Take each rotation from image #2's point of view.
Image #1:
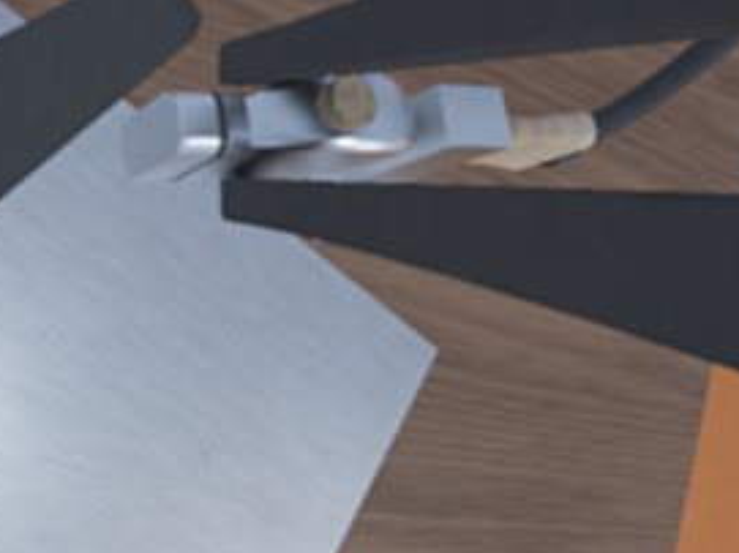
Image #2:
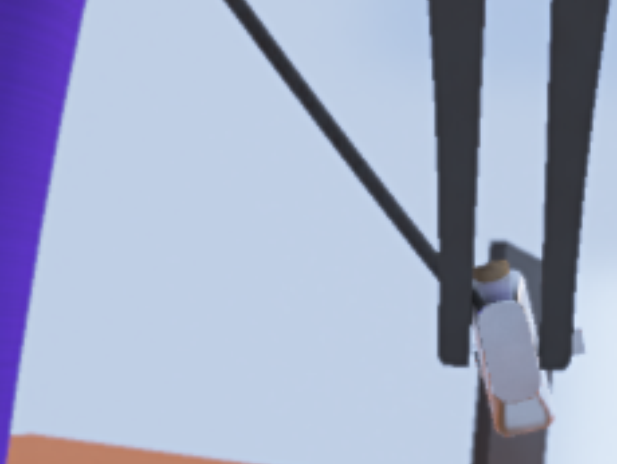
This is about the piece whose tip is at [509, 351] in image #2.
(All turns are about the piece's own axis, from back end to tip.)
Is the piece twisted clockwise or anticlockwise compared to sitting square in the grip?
anticlockwise
